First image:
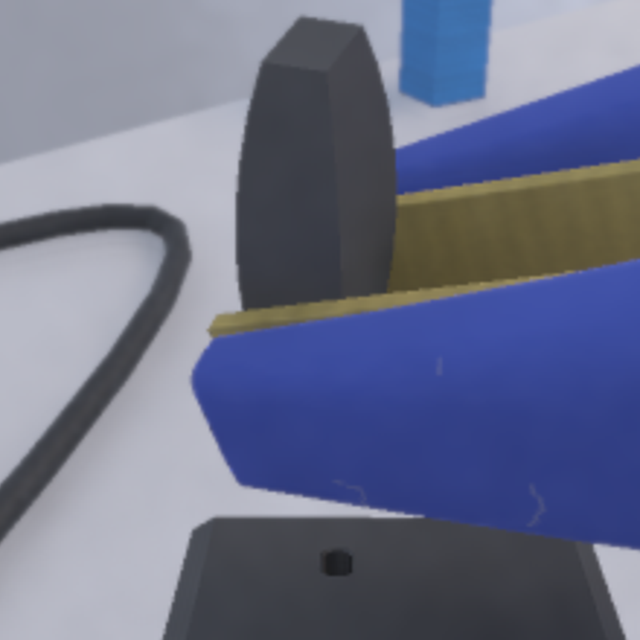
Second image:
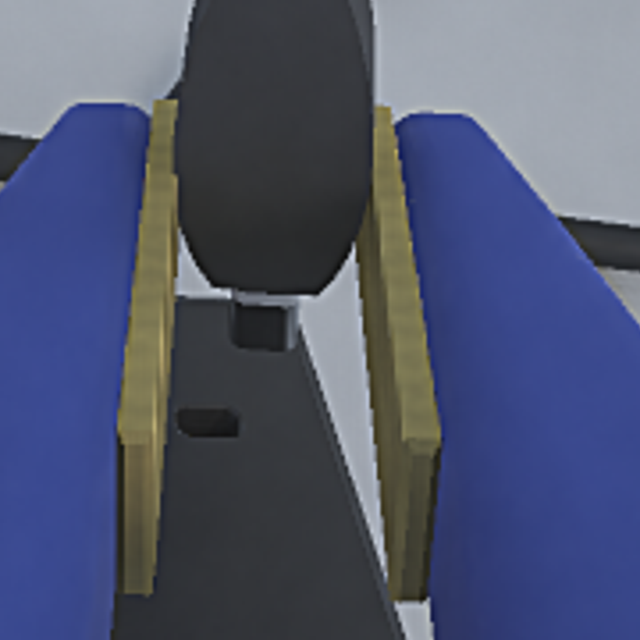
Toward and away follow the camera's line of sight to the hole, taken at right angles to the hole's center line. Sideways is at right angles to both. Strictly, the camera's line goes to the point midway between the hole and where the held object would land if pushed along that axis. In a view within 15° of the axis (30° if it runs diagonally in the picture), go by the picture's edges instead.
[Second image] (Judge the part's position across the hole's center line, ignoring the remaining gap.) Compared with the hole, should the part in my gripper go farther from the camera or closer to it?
It should go closer to the camera.

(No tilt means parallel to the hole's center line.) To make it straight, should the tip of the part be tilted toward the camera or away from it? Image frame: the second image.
The tip should be tilted 12° toward the camera.

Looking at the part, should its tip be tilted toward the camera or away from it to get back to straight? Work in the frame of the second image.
toward

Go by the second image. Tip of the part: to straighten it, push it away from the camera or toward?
Toward

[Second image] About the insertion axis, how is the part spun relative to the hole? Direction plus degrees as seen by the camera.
CW 19°

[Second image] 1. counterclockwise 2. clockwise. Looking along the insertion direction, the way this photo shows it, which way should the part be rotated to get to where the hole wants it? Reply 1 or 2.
1

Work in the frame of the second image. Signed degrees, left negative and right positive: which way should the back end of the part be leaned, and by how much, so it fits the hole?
+16°

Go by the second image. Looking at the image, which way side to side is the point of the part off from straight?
Right

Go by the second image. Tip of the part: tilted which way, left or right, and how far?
16° to the right
